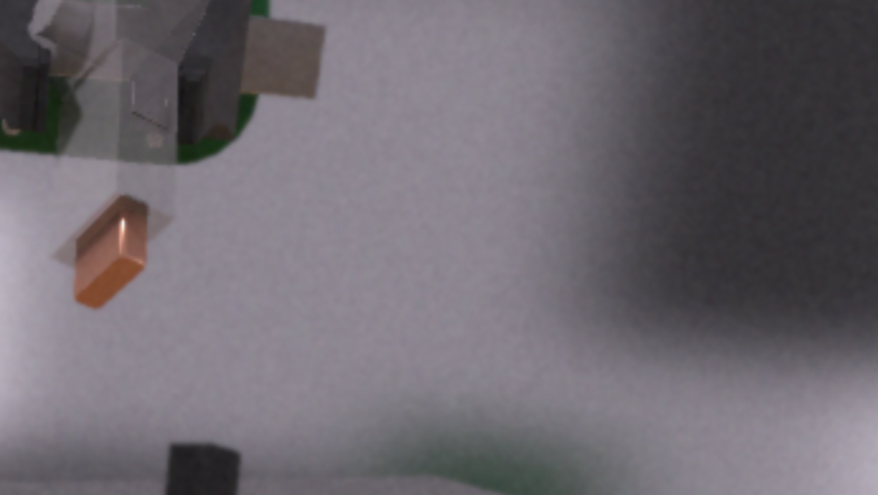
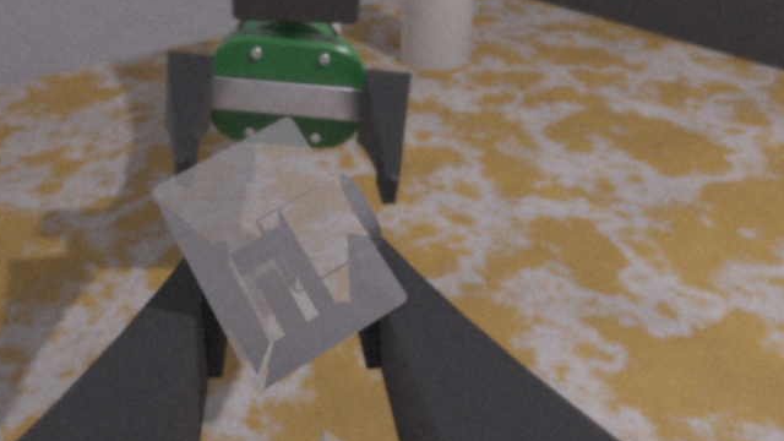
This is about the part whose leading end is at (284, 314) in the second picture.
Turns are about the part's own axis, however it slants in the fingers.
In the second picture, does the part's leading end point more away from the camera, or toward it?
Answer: Away
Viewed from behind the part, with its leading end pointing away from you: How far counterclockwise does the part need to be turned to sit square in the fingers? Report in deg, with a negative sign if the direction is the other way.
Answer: -27
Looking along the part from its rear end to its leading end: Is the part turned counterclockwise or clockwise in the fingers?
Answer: Counterclockwise
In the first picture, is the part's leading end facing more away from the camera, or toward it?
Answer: Toward
